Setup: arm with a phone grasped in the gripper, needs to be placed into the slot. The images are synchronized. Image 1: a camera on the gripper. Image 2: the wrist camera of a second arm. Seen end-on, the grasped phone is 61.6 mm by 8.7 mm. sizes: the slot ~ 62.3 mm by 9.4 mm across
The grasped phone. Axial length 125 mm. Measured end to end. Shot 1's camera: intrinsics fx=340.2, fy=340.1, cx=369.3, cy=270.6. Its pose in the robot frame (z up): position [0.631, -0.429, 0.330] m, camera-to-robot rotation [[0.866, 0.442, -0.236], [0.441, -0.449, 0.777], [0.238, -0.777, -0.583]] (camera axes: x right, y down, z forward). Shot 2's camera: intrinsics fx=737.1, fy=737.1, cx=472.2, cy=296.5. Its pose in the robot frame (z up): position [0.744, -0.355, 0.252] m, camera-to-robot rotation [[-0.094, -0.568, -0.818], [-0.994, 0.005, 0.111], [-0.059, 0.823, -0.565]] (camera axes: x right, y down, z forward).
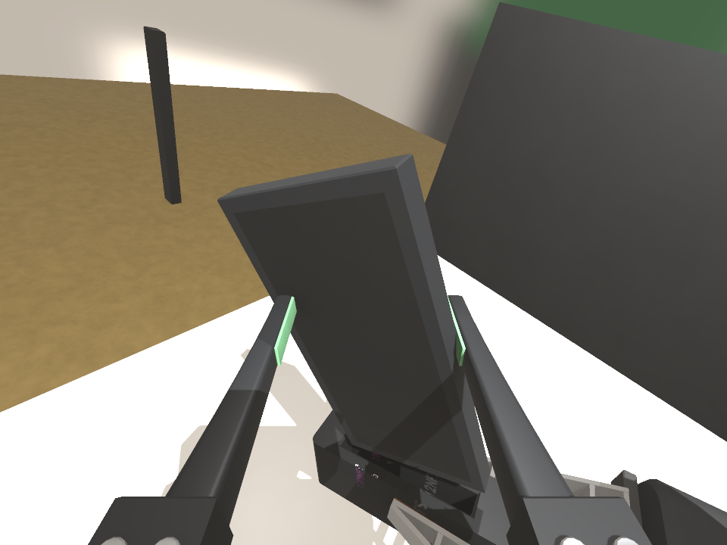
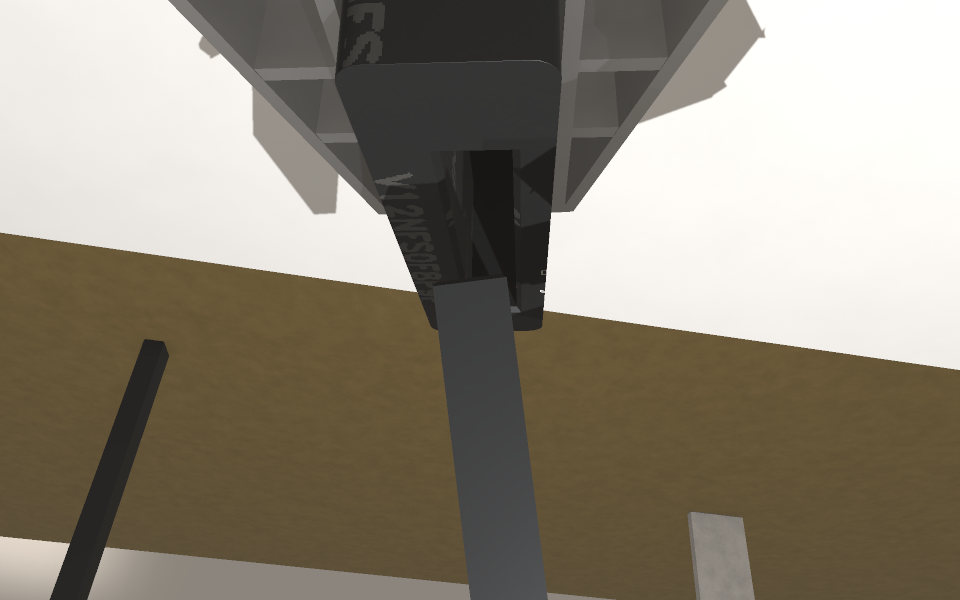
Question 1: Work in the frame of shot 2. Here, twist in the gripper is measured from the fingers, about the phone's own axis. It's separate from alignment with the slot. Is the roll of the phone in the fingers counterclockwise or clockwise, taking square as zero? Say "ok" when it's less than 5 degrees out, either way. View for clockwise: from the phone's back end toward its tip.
Clockwise
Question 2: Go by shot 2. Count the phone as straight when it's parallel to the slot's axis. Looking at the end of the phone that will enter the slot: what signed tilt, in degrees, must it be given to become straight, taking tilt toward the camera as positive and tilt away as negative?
-16°
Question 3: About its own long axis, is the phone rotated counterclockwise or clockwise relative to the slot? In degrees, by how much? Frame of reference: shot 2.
0 degrees
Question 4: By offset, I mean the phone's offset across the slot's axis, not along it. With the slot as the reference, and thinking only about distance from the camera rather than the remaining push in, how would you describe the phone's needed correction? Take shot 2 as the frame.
Further from the camera
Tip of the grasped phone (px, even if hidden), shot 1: (414, 457)
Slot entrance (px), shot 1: (405, 467)
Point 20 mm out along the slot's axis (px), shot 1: (407, 440)
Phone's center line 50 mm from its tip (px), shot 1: (381, 378)
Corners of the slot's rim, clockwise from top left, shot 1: (350, 428), (477, 493), (472, 515), (340, 444)
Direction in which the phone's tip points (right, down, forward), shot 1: [0.30, 0.83, 0.47]
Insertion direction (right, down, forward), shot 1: [0.00, 0.86, 0.52]
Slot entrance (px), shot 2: (486, 251)
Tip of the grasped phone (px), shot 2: (478, 295)
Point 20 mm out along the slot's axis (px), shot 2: (485, 368)
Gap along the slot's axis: 9.0 mm
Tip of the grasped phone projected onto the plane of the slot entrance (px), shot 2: (478, 243)
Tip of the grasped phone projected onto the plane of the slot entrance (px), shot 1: (413, 468)
